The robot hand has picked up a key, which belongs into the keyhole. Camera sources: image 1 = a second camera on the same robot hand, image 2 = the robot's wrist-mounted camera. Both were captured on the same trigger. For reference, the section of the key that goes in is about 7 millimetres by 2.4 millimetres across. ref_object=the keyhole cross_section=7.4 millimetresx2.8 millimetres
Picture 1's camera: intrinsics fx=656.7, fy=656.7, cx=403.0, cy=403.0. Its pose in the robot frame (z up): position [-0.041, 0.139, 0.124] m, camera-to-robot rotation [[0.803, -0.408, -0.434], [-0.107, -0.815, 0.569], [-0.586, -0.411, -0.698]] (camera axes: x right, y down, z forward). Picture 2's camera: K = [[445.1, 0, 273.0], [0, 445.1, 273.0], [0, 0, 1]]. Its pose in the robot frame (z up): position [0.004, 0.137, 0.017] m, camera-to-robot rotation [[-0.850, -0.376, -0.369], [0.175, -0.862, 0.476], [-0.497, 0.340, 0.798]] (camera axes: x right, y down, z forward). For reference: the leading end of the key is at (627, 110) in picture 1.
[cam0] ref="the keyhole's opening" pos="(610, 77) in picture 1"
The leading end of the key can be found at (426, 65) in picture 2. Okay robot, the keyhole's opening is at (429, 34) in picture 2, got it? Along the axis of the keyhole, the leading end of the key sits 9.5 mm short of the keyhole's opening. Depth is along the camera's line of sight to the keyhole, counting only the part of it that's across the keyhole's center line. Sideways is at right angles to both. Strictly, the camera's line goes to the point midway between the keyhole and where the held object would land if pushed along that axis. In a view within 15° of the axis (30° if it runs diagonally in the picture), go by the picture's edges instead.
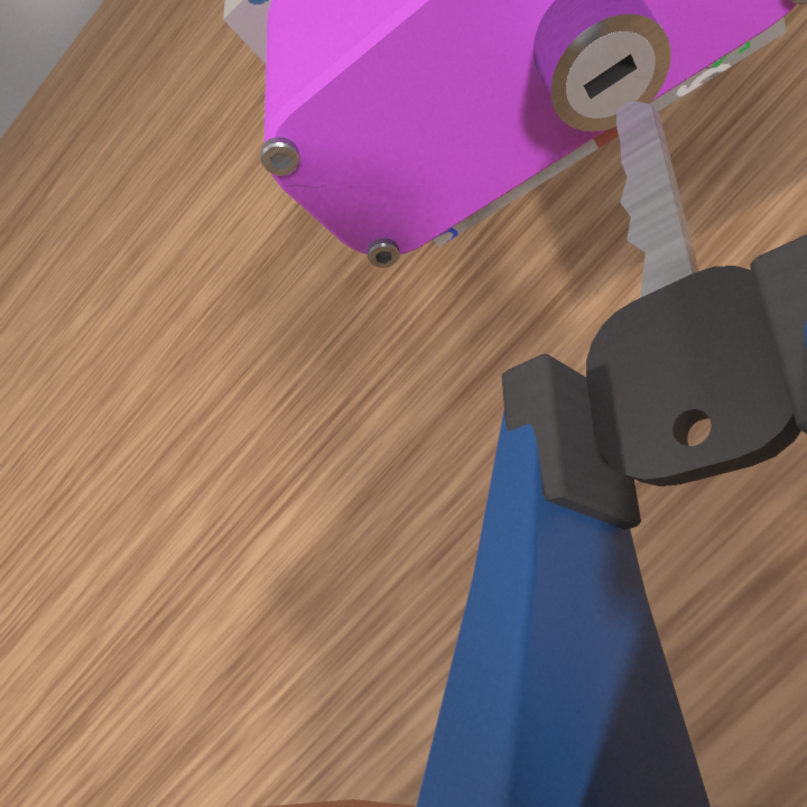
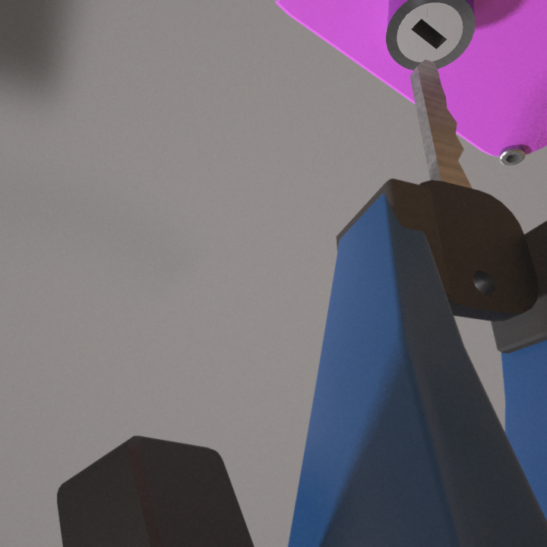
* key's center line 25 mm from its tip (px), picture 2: (448, 163)
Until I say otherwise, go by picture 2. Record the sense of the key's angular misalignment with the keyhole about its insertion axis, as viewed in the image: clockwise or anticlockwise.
anticlockwise
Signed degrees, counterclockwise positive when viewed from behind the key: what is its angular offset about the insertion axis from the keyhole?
+11
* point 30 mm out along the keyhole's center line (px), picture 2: (427, 137)
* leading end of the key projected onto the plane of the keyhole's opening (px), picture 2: (426, 36)
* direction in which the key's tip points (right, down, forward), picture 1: [0.00, -0.89, 0.45]
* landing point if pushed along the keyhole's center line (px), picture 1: (608, 73)
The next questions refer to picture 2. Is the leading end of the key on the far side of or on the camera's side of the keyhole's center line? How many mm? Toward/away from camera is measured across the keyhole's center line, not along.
far side, 0.5 mm
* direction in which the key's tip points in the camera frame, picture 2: [0.00, -0.89, 0.45]
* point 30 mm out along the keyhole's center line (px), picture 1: (680, 208)
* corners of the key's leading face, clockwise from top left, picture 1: (616, 109), (630, 100), (639, 110), (625, 119)
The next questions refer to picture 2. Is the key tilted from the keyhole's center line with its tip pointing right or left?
left
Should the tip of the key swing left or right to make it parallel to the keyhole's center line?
right
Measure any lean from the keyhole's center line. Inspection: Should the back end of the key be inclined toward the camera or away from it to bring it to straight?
The back end should be inclined 5° toward the camera.
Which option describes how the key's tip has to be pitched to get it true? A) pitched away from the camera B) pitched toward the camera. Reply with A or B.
A
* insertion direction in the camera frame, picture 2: [0.17, -0.86, 0.48]
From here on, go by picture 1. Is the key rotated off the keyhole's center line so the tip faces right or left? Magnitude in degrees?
right, 10°
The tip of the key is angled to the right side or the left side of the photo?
It is angled to the right side.
